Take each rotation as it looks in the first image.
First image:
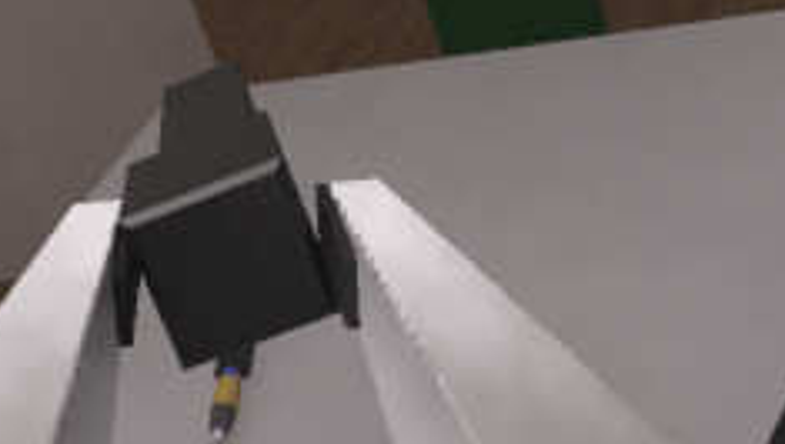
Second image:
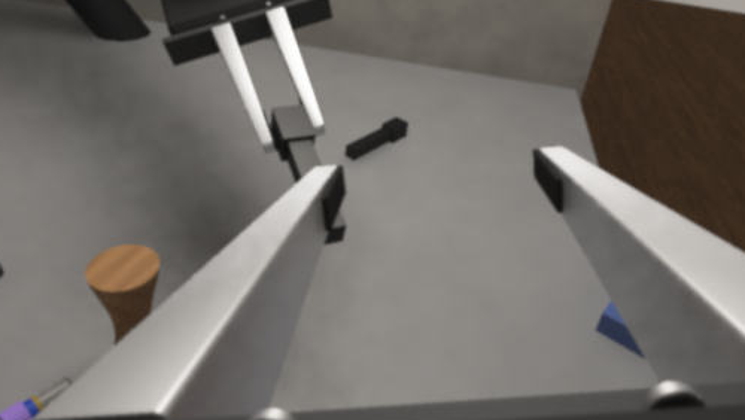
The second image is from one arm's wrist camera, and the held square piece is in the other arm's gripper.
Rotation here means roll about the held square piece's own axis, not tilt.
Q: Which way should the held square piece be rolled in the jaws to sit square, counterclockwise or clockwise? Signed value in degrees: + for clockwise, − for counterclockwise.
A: 17

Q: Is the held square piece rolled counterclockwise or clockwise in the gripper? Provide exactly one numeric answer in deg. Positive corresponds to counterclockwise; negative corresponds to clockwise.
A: 17
